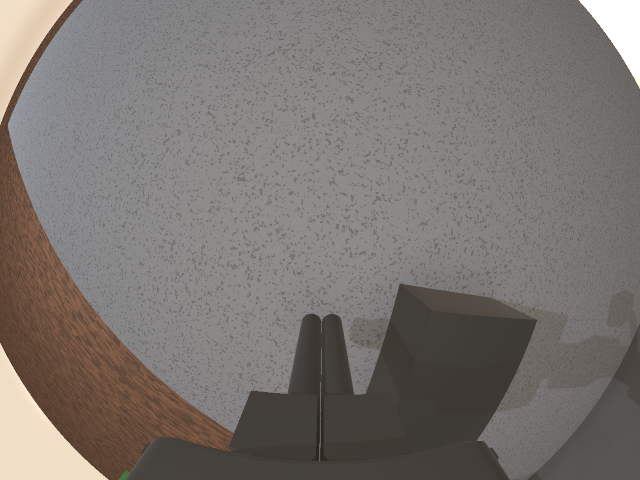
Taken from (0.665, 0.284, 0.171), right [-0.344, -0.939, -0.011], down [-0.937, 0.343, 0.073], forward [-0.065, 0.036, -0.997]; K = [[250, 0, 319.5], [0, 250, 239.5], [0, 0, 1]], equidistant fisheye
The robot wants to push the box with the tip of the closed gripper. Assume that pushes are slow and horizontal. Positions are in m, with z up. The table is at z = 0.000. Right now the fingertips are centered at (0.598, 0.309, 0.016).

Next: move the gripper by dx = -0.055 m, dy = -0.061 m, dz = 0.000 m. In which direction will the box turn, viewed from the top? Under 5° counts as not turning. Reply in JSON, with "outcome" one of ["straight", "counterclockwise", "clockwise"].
{"outcome": "straight"}
